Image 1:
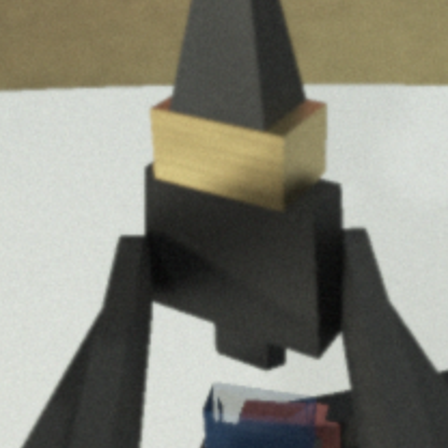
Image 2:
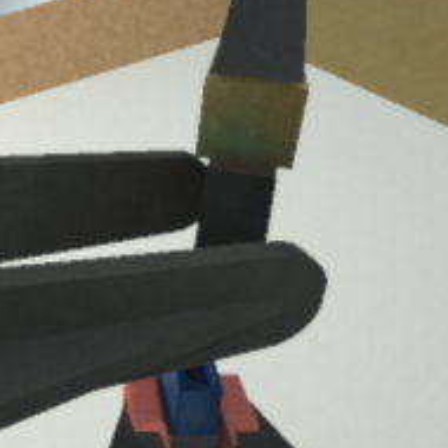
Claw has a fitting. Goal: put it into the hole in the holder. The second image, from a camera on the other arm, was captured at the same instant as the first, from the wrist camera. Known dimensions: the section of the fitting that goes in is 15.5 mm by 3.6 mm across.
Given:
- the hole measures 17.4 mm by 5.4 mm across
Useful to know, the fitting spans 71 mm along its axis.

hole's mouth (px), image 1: [259, 403]
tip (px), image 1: [245, 357]
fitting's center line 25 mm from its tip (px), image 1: [242, 244]
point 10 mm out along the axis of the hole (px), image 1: [259, 363]
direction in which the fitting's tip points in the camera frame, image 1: [0.03, 0.83, 0.55]
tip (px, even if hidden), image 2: [215, 315]
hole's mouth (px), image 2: [192, 354]
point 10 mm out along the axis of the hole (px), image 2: [198, 314]
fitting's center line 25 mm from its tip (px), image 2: [233, 206]
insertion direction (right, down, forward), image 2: [-0.03, 0.88, 0.48]
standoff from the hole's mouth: 6.9 mm
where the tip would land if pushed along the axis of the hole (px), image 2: [211, 341]
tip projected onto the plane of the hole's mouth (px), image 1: [246, 385]

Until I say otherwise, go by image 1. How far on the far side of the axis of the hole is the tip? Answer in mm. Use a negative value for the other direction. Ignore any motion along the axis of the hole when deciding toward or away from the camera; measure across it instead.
5.4

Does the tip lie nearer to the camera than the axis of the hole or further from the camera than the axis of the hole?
further

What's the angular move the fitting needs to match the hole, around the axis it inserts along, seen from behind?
17 degrees counterclockwise

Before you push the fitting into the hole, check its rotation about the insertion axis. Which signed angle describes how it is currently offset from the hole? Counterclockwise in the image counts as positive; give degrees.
-17°
